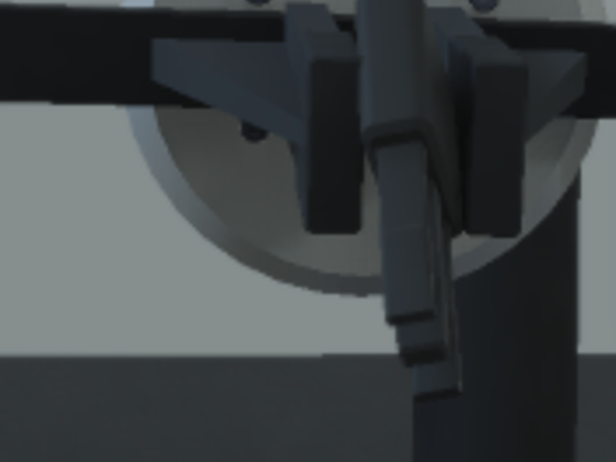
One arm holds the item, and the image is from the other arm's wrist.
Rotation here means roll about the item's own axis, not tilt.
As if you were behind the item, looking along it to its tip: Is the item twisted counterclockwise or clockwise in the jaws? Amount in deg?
17° clockwise
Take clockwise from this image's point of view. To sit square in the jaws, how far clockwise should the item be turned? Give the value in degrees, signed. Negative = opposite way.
17
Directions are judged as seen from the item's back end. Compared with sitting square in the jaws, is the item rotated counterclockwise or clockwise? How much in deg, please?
17° clockwise
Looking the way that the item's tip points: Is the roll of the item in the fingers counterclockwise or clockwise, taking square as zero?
Clockwise
